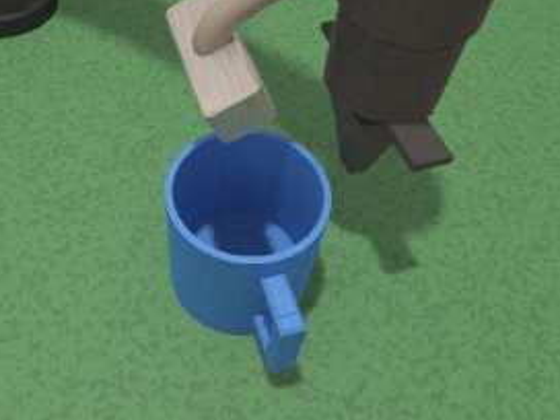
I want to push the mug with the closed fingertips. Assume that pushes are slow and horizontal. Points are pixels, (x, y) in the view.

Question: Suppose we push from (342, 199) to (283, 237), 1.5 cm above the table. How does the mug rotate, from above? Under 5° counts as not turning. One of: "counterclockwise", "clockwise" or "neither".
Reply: neither
